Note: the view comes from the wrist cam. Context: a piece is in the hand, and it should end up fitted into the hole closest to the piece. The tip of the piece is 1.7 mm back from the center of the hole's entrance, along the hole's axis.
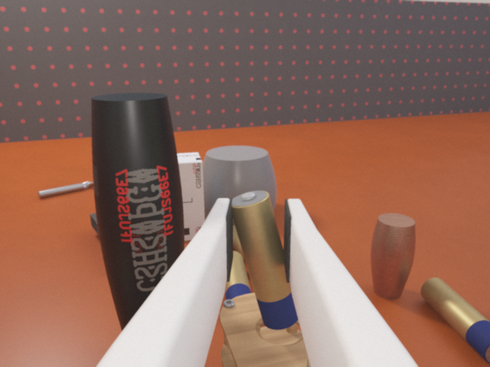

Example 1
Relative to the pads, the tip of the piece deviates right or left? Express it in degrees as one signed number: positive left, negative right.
-14
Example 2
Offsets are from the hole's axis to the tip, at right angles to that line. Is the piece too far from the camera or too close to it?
Too far from the camera, by 3.6 mm.
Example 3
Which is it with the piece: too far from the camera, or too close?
Too far from the camera, 3.6 mm.
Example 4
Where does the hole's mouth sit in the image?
(281, 328)
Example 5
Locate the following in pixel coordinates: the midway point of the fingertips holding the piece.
(258, 228)
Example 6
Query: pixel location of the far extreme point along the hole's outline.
(281, 314)
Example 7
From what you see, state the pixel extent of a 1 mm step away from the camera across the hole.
1.8
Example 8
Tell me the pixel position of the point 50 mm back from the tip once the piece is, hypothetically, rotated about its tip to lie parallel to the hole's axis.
(285, 194)
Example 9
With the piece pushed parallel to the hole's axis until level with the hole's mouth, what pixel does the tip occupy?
(281, 321)
